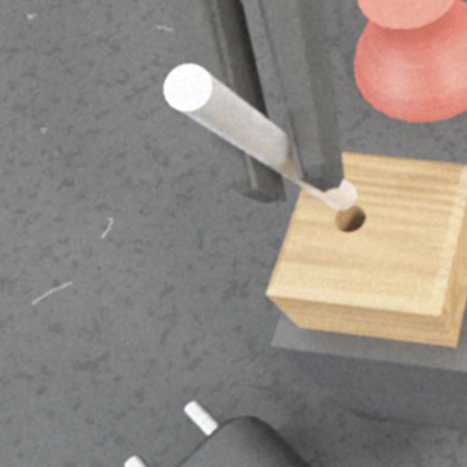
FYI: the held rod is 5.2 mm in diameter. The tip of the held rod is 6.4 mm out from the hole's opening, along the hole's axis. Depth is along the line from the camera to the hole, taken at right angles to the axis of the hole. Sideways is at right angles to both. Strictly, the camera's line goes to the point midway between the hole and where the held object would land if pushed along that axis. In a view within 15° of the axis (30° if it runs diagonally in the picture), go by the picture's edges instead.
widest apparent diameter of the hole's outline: 33 px
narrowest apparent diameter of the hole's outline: 27 px
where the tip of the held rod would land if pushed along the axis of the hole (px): (353, 213)

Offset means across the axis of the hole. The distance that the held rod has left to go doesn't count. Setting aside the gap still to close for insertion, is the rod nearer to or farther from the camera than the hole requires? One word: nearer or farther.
farther

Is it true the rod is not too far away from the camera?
No
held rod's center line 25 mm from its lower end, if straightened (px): (290, 108)
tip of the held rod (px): (342, 195)

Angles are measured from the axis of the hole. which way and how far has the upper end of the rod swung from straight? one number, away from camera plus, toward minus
-16°

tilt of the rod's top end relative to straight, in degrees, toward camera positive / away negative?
+16°
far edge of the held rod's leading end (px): (334, 184)
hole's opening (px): (350, 218)

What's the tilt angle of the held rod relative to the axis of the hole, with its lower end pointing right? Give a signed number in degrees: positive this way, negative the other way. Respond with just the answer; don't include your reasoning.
9

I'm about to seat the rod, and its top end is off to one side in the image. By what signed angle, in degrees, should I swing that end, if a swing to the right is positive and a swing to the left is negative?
9°
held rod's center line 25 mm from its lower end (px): (286, 156)
